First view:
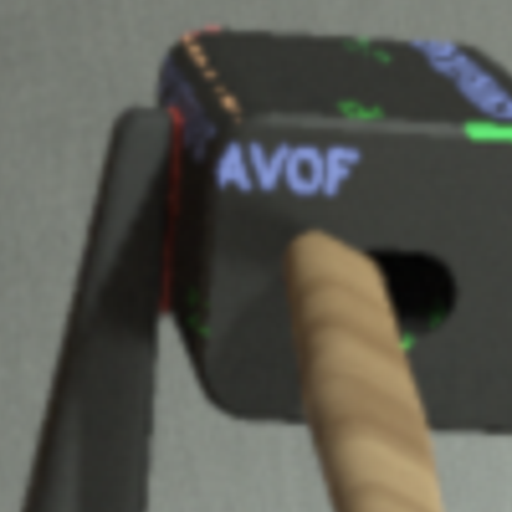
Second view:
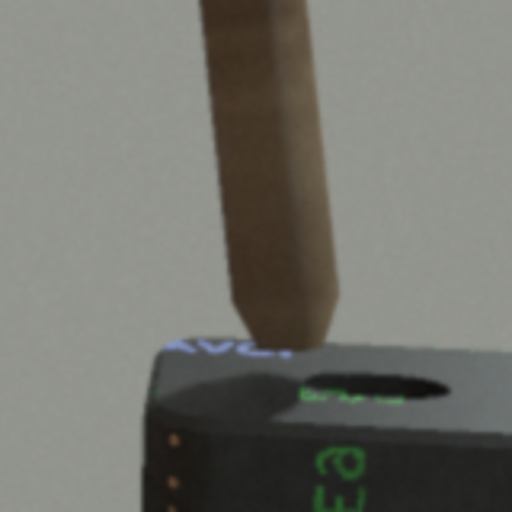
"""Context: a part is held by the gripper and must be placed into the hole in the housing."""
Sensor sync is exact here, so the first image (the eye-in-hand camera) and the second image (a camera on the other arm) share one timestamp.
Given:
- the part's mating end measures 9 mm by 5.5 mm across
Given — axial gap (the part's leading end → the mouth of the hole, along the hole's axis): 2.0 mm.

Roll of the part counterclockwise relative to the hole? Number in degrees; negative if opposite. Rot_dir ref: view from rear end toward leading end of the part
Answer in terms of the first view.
-25
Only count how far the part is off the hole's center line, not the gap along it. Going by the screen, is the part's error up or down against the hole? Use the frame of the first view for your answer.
The error is up on the screen.
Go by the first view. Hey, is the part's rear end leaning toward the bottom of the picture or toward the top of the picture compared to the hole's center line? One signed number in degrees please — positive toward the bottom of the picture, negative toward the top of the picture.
-4
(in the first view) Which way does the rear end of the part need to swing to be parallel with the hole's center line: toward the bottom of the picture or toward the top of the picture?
Down
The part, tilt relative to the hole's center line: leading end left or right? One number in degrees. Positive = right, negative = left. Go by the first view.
8
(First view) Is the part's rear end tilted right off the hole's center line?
No
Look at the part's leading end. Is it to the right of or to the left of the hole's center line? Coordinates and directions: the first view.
Left
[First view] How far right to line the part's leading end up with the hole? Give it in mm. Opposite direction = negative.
6.5
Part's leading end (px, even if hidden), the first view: [329, 265]
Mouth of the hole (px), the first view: [395, 292]
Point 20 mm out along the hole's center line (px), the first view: [445, 363]
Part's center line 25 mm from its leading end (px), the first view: [345, 330]
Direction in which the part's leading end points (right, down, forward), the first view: [0.07, 0.01, 1.00]
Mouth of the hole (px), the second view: [377, 385]
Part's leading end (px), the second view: [290, 348]
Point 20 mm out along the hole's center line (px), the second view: [386, 128]
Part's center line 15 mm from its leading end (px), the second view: [270, 160]
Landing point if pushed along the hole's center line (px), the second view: [289, 373]
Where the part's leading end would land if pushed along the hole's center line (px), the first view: [325, 258]
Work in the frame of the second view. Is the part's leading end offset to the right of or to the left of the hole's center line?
Left
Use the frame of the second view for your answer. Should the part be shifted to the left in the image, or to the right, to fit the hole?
It should be shifted to the right.
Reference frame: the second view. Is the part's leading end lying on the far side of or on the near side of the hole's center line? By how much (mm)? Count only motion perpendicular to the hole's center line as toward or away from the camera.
2.3 mm to the far side
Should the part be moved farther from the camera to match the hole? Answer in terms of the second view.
No
